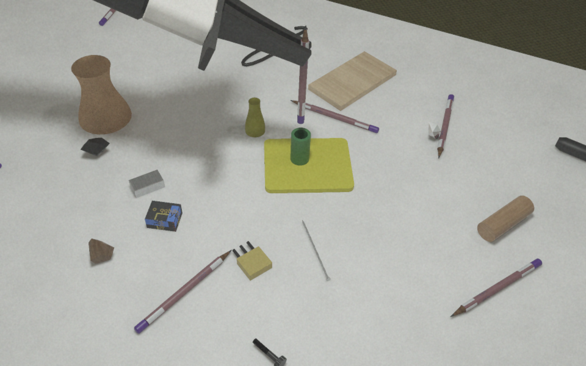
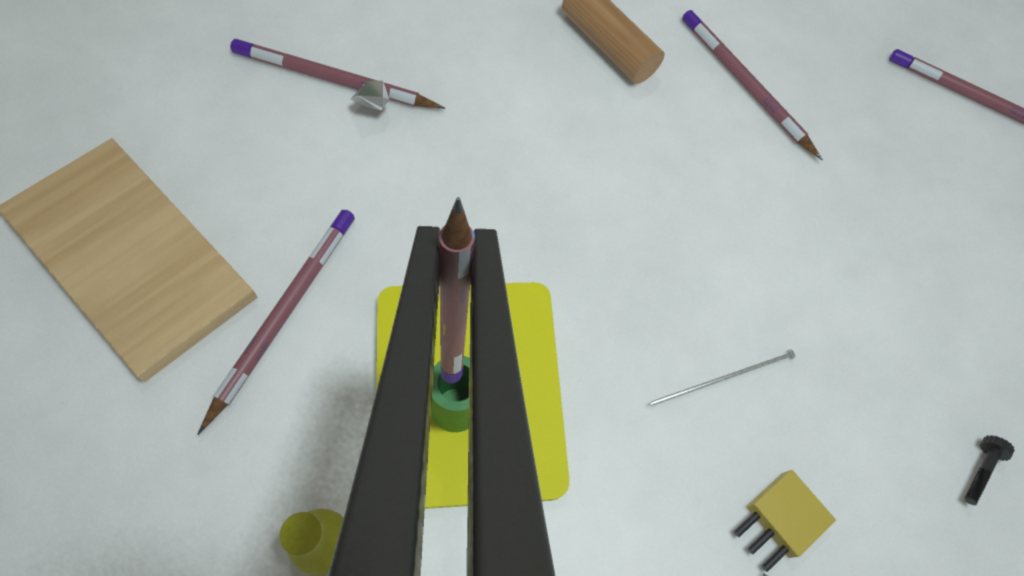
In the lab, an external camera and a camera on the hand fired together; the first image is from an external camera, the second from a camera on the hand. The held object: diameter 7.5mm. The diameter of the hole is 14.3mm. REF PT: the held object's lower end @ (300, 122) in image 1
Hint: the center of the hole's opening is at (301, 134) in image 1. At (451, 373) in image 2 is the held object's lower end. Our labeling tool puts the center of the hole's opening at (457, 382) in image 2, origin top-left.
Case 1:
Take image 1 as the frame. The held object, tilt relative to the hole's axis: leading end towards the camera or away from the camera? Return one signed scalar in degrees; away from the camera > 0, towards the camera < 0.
0
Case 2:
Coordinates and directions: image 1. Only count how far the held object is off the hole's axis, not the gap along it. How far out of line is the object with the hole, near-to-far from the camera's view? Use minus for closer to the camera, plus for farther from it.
+2 mm
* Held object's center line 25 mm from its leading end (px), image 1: (301, 103)
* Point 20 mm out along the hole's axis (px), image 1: (301, 119)
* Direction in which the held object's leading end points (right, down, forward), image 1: [-0.03, 0.66, 0.75]
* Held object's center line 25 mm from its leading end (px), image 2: (452, 349)
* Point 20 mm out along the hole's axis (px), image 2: (458, 365)
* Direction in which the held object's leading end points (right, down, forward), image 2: [-0.10, 0.41, 0.91]
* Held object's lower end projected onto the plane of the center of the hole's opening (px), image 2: (451, 385)
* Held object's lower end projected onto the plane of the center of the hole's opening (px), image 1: (300, 132)
